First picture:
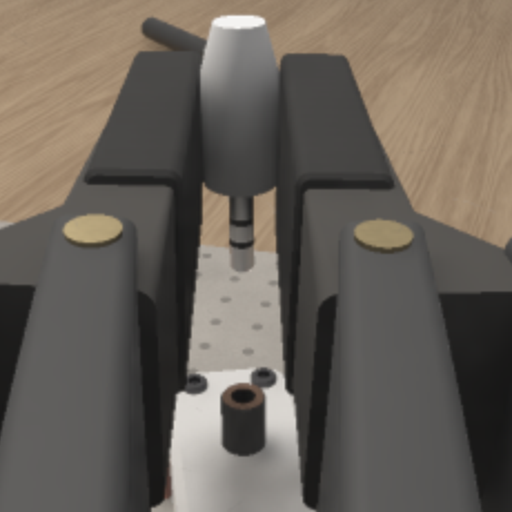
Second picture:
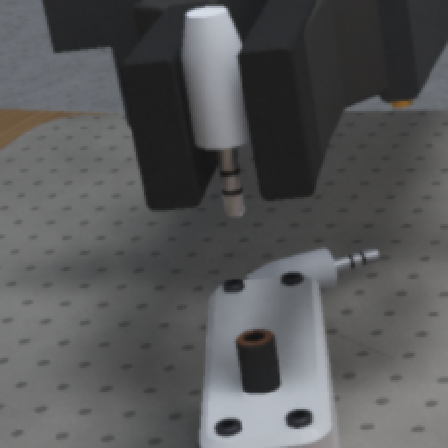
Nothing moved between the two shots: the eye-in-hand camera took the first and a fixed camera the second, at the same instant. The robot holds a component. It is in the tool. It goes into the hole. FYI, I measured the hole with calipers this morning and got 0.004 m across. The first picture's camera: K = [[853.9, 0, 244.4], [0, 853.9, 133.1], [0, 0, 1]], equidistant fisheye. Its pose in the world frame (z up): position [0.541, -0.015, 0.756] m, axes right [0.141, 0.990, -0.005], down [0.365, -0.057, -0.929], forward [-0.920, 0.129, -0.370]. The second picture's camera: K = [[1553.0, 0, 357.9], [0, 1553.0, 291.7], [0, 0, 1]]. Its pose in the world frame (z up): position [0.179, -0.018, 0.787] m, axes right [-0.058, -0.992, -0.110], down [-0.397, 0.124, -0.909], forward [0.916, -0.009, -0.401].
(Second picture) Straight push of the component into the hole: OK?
Yes. It's lined up and straight, so push it straight in.

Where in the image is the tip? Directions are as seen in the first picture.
(242, 268)

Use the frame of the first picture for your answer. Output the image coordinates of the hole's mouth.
(243, 395)

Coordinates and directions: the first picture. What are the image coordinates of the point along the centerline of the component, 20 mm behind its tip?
(240, 140)

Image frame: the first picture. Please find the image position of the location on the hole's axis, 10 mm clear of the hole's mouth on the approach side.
(242, 345)

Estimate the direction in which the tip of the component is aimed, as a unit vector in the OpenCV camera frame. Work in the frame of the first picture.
[0.01, 0.93, 0.37]

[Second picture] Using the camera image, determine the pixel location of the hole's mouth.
(254, 337)

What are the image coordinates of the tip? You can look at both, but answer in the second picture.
(236, 214)

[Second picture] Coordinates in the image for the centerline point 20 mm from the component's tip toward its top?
(220, 105)

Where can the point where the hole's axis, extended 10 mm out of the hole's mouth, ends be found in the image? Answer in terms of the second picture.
(246, 287)

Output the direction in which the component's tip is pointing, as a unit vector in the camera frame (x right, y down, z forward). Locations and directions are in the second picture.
[0.10, 0.91, 0.40]

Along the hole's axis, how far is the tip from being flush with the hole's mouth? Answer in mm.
23.9 mm

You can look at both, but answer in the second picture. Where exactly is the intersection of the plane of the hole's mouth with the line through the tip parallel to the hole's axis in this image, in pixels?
(254, 337)

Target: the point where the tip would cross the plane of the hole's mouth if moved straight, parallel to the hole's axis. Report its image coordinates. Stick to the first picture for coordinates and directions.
(243, 396)

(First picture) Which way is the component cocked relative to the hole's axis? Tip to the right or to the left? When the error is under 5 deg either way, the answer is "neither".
neither
